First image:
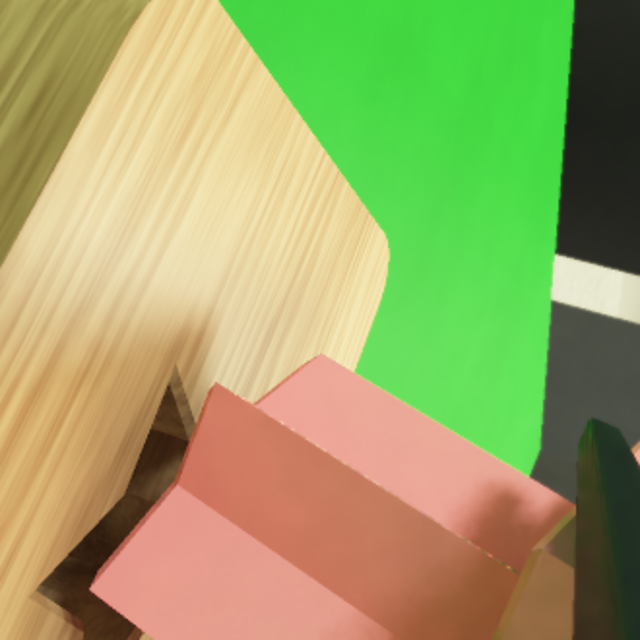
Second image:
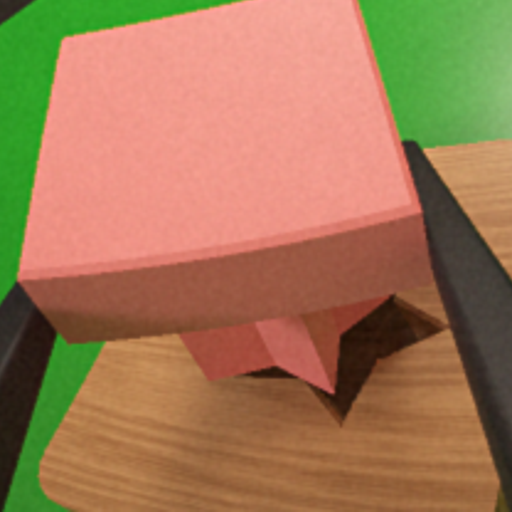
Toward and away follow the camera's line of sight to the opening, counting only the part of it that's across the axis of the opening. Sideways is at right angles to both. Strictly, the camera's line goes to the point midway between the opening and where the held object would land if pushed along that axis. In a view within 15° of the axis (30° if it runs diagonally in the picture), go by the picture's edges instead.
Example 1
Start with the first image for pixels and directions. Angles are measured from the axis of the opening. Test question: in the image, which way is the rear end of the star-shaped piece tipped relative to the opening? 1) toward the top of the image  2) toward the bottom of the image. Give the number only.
2
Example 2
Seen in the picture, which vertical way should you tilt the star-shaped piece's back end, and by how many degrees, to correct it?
Up, 12°
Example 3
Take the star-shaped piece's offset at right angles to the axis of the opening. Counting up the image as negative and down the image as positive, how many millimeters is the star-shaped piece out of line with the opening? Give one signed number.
-8.2 mm
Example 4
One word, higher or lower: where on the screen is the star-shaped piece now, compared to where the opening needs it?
higher
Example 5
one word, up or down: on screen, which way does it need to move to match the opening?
down
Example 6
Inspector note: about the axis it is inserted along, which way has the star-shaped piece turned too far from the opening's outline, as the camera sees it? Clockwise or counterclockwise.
counterclockwise
